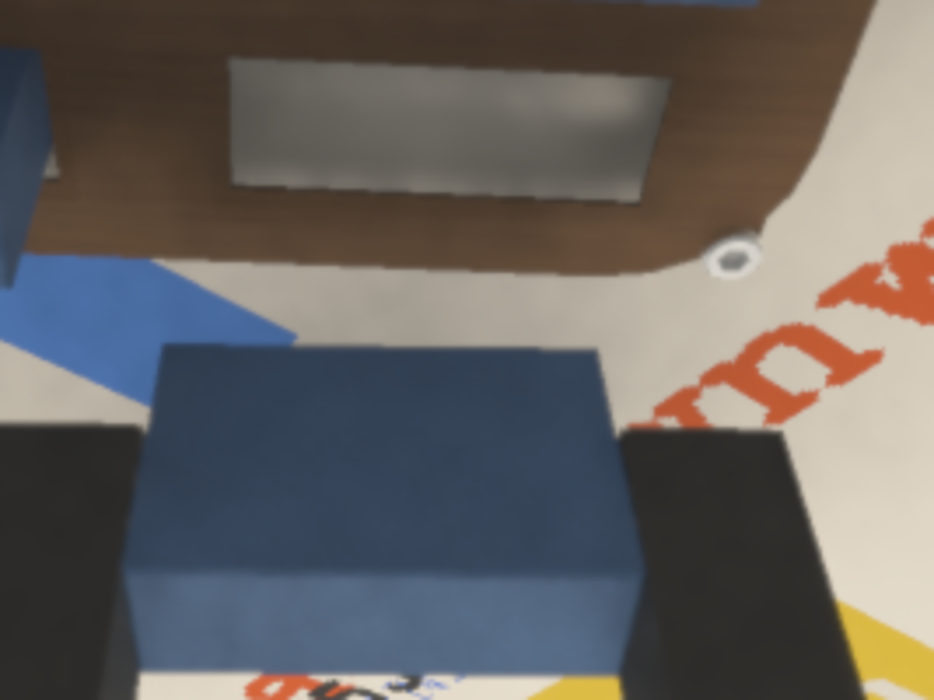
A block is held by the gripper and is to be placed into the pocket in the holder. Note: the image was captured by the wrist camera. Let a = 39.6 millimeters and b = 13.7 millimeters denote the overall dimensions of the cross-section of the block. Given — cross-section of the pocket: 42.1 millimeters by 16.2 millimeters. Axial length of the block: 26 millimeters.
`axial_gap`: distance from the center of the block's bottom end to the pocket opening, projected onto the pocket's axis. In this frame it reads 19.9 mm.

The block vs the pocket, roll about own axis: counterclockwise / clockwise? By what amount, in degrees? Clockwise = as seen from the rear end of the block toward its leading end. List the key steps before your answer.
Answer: Across its leading end, its midline runs from [168, 393] to [587, 398]
Matched to the pocket, that would run from [168, 387] to [586, 404]
So it's rolled about 2° counterclockwise
Answer: 2 deg counterclockwise
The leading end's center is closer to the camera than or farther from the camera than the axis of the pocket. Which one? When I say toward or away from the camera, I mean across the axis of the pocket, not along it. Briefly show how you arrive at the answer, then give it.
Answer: Leading end at [378, 395], pocket at [445, 140]
Gap along the axis ≈ 19.9 mm
Pushed straight in, it lands at [376, 250]
Its miss has a component of 106.0 px farther from the camera
Scale that way ≈ 7.36 px/mm
Offset = 106.0 / 7.36 = 14.4 mm
Answer: farther
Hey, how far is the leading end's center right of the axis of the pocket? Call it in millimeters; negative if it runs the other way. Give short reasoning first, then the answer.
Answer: Leading end at [378, 395], pocket at [445, 140]
Gap along the axis ≈ 19.9 mm
Pushed straight in, it lands at [376, 250]
Its miss has a component of 73.2 px left
Scale that way ≈ 9.82 px/mm
Offset = 73.2 / 9.82 = 7.5 mm
Answer: -7.5
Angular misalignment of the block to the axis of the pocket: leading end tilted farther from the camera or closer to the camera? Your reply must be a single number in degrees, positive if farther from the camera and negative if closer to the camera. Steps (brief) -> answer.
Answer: If it were straight, the block would be seen about 50° from end-on
It's seen about 45° from end-on
Its rear end leans 50 - 45 = 5° closer to the camera, so its leading end points farther from the camera
Answer: 5
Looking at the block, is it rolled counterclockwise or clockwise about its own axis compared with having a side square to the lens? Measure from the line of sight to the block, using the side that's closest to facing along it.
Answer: clockwise
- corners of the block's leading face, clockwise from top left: [162, 340], [597, 345], [578, 447], [174, 443]
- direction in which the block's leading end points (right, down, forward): [0.00, -0.62, 0.78]
